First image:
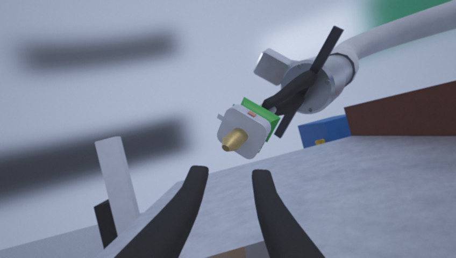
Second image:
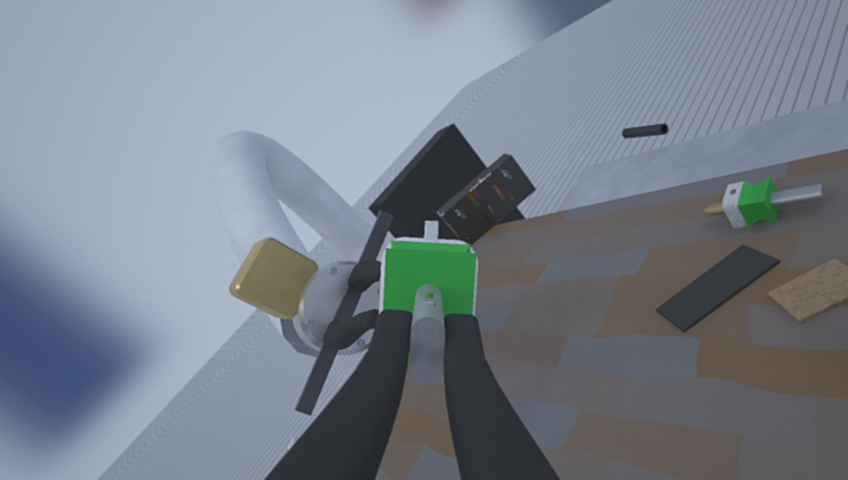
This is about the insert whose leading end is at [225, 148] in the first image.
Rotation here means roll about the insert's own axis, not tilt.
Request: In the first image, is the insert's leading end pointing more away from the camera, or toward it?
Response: Toward

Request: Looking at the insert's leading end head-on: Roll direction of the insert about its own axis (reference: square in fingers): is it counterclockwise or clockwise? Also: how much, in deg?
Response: 0°
